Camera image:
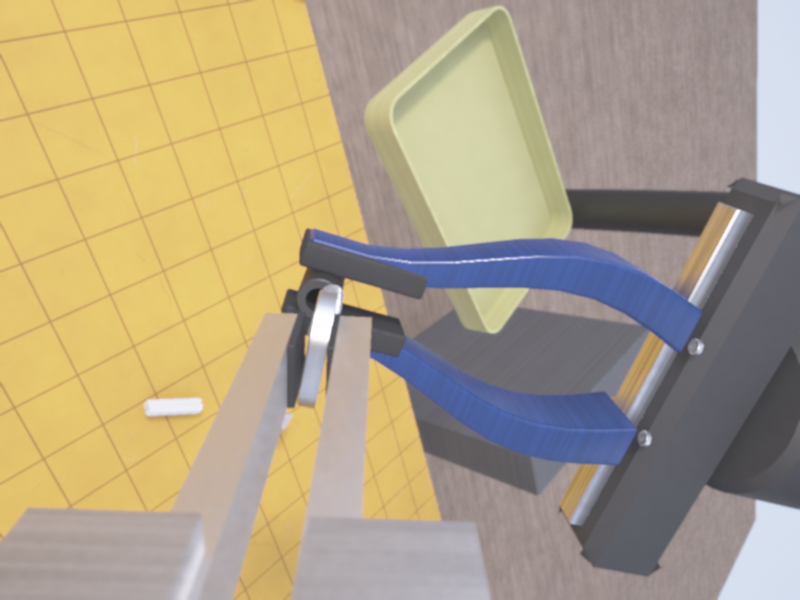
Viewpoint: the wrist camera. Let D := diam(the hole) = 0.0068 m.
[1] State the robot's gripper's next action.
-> Swing the gripped thumb screw's rear end 3 degrees away from the camera, pivoting on its tip. Shift the gripped thumb screw 3 mm left and 4 mm away from the camera. Then guide it straight in.
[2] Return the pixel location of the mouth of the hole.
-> (318, 300)
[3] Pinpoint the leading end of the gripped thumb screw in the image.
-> (332, 294)
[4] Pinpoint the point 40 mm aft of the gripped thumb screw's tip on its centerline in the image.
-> (316, 354)
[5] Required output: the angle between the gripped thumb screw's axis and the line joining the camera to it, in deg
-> 18 degrees
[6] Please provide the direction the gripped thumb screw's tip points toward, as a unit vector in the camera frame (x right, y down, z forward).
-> [-0.03, -0.31, 0.95]
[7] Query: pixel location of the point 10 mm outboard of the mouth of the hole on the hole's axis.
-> (314, 314)
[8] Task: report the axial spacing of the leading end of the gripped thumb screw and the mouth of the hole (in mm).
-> 3 mm
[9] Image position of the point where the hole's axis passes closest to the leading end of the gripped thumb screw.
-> (317, 304)
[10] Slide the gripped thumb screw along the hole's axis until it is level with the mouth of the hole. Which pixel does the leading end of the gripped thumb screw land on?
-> (333, 290)
